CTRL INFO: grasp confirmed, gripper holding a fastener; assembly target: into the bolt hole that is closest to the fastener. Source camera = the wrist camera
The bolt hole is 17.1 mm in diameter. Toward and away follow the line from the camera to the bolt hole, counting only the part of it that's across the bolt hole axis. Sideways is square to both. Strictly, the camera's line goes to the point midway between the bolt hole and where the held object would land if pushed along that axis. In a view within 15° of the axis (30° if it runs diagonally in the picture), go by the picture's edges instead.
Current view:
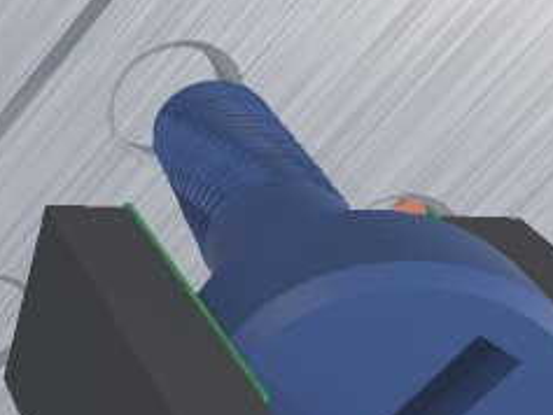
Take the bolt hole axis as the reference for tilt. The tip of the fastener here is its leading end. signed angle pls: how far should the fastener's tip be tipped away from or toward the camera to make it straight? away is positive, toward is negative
-13°
